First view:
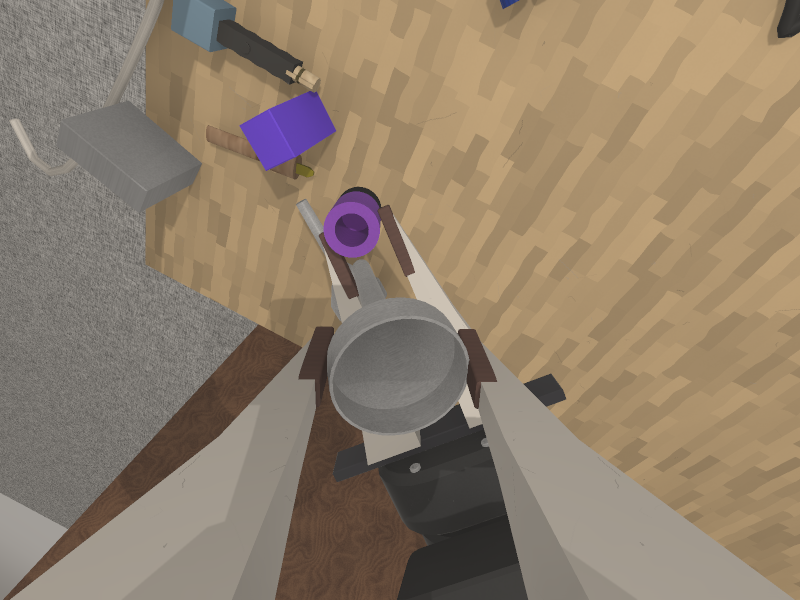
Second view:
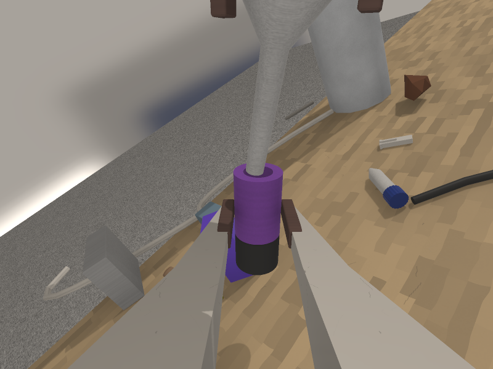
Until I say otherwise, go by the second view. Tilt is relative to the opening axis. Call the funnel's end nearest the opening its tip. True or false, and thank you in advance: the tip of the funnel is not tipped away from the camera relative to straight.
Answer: False
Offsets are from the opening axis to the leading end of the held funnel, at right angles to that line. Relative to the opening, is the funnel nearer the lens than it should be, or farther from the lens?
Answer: Nearer
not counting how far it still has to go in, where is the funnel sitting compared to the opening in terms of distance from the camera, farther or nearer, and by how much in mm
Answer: nearer, 13.8 mm
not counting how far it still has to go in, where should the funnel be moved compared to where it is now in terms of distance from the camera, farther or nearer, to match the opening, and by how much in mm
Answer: farther, 13.8 mm
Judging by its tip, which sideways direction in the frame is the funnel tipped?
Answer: Left
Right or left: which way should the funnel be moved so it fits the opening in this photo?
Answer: right
